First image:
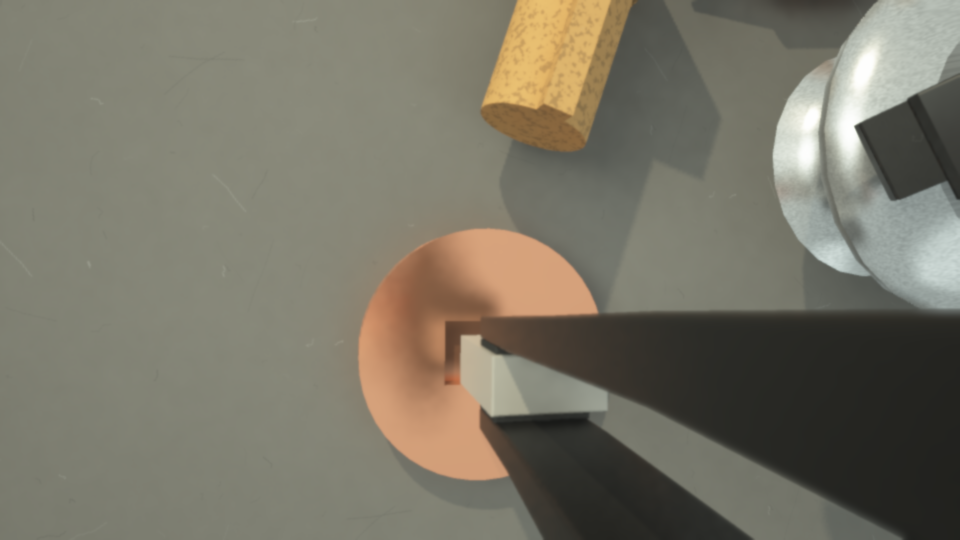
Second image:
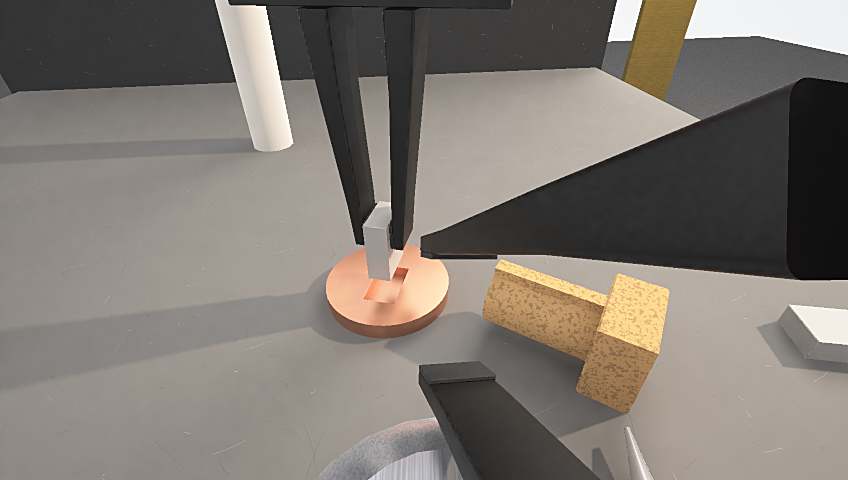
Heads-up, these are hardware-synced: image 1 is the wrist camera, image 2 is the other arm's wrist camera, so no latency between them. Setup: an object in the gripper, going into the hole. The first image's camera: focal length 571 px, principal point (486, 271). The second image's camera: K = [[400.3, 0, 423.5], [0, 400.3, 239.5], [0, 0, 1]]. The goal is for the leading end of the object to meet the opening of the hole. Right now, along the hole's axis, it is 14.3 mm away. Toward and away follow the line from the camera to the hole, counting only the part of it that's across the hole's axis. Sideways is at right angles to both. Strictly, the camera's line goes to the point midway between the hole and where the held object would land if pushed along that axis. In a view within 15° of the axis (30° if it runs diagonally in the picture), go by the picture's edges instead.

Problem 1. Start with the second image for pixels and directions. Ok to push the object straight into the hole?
Yes. It's lined up and straight, so guide it straight in.
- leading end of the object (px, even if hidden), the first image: (507, 357)
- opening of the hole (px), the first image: (498, 352)
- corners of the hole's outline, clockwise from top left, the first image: (445, 321), (549, 320), (548, 381), (444, 385)
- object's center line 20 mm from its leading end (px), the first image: (527, 369)
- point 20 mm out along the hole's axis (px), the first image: (515, 362)
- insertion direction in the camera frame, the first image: [-0.23, -0.01, 0.97]
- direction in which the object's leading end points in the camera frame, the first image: [-0.23, -0.01, 0.97]
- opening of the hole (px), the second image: (387, 283)
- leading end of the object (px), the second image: (386, 265)
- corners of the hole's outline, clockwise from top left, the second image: (380, 264), (408, 268), (394, 304), (363, 299)
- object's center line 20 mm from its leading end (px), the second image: (384, 240)
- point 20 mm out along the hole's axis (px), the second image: (385, 259)
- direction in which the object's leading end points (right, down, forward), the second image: [0.01, 0.81, 0.58]
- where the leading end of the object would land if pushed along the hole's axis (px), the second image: (388, 282)
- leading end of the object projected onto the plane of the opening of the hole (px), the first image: (495, 350)
